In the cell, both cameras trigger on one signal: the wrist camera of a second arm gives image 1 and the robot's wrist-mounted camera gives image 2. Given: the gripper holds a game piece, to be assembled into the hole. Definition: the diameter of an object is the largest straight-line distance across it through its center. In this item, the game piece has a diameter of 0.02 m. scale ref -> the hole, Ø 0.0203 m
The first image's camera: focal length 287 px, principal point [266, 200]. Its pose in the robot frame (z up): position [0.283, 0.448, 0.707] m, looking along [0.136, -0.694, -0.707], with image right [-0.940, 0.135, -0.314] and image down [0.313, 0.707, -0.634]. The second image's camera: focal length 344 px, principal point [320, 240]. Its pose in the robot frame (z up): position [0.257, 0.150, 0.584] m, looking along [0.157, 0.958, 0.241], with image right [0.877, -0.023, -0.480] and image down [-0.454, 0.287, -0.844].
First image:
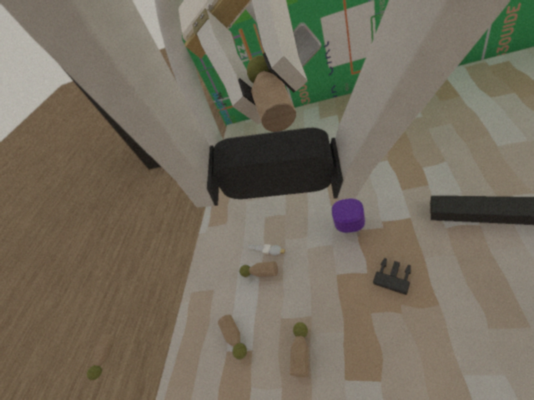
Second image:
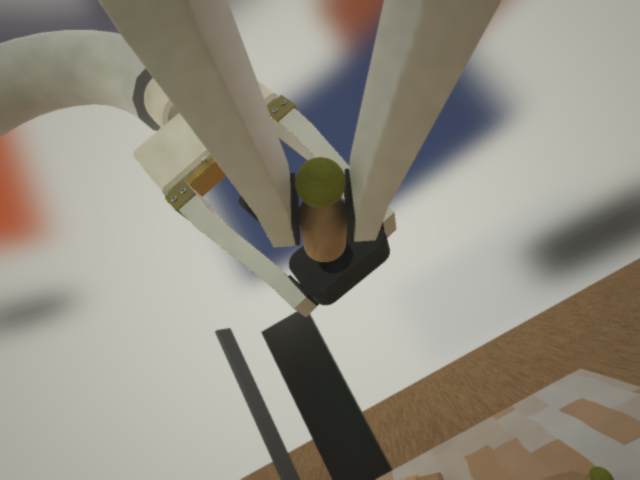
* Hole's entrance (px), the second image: [334, 255]
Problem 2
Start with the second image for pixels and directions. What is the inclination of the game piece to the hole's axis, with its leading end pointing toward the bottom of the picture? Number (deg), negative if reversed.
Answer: 1
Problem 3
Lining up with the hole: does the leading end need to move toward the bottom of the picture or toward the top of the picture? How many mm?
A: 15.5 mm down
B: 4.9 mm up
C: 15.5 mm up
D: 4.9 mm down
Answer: B
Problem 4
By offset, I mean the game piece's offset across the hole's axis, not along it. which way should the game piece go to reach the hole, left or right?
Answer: left
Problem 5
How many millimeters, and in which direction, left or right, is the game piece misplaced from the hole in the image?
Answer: 1.6 mm, right
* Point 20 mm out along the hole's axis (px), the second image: [324, 239]
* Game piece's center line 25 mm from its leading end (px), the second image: [322, 215]
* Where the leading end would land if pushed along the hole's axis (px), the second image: [337, 263]
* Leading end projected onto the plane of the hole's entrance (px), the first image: [282, 158]
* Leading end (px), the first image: [279, 118]
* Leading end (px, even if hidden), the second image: [324, 243]
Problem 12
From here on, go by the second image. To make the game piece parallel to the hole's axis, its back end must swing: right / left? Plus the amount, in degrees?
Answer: 14° left
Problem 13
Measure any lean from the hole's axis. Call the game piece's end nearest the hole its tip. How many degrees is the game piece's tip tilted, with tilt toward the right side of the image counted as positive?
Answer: -14°
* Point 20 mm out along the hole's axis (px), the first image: [275, 121]
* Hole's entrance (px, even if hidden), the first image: [278, 153]
